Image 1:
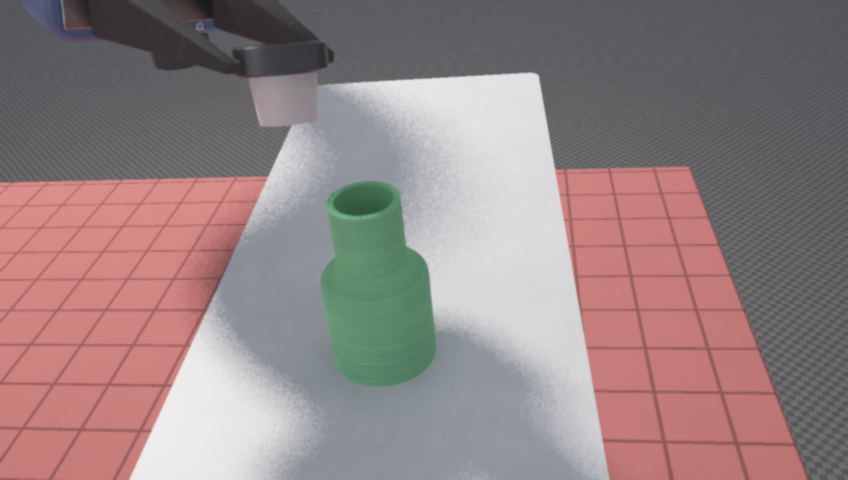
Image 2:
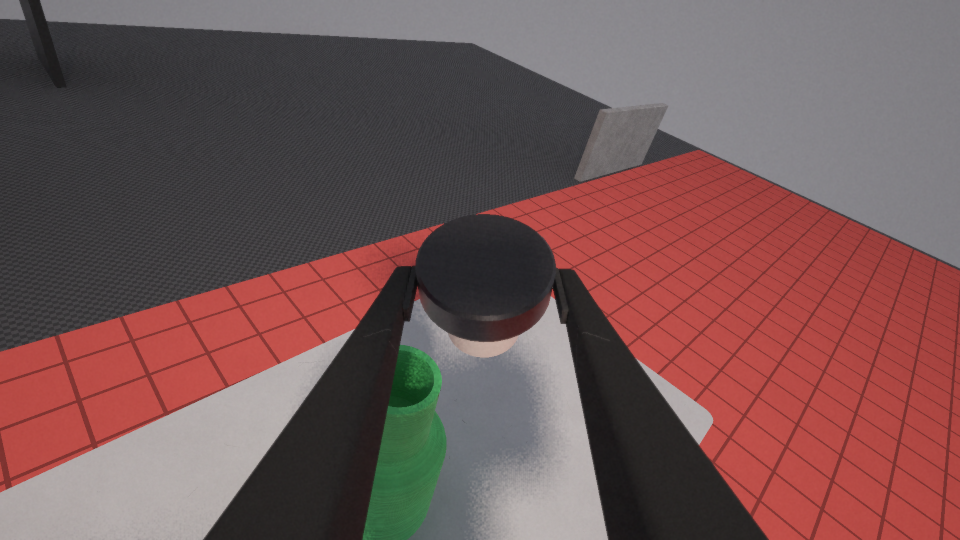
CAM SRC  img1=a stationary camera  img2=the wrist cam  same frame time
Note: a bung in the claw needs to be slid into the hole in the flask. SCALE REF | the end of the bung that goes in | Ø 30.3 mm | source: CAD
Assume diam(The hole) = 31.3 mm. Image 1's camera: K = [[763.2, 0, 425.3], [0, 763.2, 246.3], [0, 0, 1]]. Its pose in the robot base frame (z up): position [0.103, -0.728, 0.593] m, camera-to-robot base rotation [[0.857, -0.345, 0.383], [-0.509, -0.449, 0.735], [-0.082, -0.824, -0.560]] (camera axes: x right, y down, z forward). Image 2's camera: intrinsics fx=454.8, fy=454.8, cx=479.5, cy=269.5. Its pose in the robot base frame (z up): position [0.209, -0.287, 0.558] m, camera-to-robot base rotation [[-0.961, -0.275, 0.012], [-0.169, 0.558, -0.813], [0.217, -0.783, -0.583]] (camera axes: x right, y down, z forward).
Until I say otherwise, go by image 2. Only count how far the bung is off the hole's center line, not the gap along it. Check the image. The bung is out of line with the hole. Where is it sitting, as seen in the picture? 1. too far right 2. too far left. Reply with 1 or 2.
1

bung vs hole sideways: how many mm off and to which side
28 mm, right

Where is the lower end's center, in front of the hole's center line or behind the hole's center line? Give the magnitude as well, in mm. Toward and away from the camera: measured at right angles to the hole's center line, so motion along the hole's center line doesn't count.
9 mm in front

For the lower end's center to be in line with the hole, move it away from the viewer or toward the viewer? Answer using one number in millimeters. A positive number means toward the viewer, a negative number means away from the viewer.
-9
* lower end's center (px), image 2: [483, 324]

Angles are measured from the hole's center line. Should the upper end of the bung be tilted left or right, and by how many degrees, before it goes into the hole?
Right, 10 degrees

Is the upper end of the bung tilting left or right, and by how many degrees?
Left, 10 degrees
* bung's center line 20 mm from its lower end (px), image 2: [484, 291]
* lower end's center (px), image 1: [288, 122]
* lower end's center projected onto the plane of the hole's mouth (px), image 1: [306, 212]
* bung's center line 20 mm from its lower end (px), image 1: [283, 78]
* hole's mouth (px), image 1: [363, 199]
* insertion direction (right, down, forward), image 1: [0.08, 0.82, 0.56]
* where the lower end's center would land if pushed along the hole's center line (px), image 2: [457, 407]
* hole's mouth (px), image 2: [398, 376]

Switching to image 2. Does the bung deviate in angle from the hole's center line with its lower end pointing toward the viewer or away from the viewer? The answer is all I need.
away

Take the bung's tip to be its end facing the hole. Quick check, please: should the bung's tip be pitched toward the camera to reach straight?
Yes
